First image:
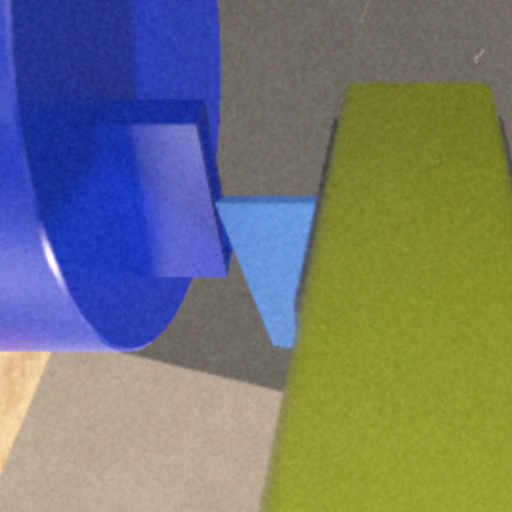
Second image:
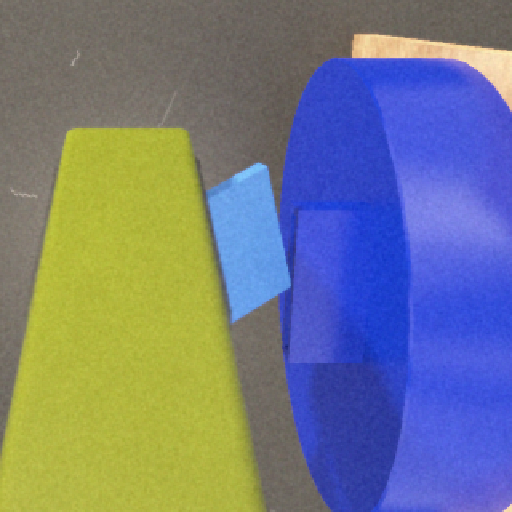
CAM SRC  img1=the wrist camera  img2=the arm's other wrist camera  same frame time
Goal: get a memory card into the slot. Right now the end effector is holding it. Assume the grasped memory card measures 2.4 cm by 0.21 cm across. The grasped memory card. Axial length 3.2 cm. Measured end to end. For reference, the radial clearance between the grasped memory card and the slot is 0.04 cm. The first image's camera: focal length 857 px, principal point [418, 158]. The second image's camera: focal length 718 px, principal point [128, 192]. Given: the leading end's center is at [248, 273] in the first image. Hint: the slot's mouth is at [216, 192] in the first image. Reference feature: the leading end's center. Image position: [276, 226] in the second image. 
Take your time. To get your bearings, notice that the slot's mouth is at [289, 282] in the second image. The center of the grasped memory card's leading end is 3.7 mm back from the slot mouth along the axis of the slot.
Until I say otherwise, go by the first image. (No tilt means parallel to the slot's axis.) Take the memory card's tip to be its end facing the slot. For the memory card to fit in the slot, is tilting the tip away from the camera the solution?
No
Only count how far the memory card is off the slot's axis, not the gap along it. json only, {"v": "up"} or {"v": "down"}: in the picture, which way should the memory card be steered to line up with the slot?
{"v": "up"}
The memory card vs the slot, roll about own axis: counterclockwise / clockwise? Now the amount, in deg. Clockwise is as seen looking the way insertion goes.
12° clockwise
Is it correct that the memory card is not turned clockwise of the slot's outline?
No
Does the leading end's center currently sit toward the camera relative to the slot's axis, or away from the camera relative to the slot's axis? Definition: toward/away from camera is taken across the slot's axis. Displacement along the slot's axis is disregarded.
away
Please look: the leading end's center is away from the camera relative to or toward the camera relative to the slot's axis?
away
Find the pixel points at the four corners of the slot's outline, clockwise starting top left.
[204, 114], [230, 249], [227, 263], [199, 127]
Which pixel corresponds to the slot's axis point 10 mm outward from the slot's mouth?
[288, 192]
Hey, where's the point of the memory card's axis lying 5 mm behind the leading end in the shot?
[275, 274]
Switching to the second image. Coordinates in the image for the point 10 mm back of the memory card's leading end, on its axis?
[227, 255]
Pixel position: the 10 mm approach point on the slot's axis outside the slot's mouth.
[231, 282]
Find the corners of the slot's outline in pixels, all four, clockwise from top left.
[291, 211], [295, 216], [287, 352], [283, 344]
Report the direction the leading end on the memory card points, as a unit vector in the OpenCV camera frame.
[0.85, -0.45, 0.29]
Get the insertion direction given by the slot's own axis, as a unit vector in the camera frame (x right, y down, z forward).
[1.00, 0.00, 0.00]
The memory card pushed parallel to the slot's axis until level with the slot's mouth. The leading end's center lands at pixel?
[299, 226]
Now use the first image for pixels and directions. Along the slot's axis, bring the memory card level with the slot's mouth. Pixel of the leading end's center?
[222, 273]
